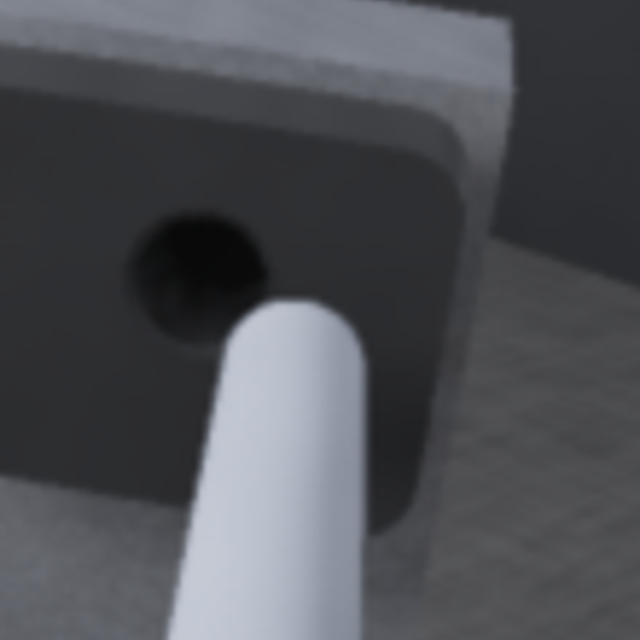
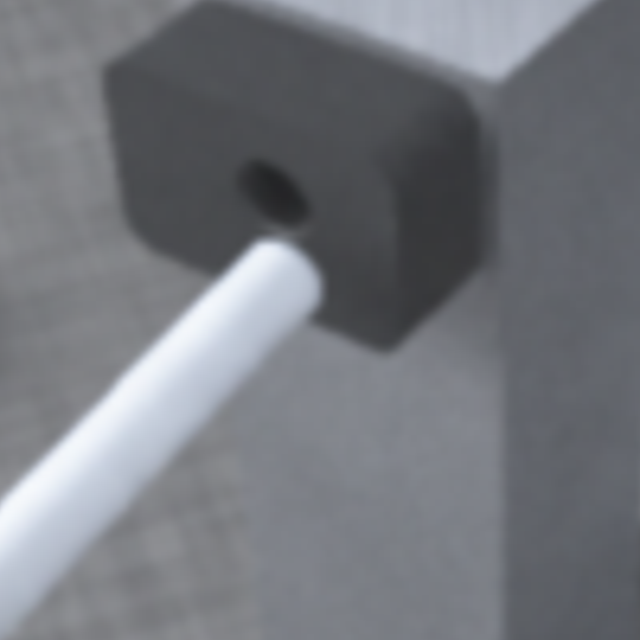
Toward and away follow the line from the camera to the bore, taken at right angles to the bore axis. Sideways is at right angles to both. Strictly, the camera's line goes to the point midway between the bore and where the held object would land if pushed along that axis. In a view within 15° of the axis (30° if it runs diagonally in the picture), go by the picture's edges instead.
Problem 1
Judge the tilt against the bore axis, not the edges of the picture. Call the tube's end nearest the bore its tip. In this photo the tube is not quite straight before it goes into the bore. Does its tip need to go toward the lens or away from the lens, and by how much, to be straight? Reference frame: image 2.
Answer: Toward the lens, 2°
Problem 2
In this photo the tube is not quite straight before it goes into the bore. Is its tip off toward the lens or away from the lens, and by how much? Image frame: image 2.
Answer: Away from the lens, 2°
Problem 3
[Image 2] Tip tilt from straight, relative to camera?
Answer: 2° away from the camera.
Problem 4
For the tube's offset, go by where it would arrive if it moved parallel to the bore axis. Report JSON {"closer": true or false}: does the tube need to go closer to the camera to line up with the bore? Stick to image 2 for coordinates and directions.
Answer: {"closer": false}
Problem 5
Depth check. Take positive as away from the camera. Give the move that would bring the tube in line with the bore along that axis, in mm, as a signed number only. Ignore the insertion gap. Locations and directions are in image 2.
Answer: +4
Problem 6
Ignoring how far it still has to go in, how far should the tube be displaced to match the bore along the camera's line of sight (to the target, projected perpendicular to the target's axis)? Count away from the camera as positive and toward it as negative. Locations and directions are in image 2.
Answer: +4 mm
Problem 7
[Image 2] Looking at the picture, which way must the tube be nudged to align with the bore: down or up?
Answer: Up
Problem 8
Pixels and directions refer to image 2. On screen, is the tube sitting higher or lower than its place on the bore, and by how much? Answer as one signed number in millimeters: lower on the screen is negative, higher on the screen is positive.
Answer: -8 mm
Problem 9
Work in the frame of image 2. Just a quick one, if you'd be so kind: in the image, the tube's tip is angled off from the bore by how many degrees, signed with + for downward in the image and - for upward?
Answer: -4°
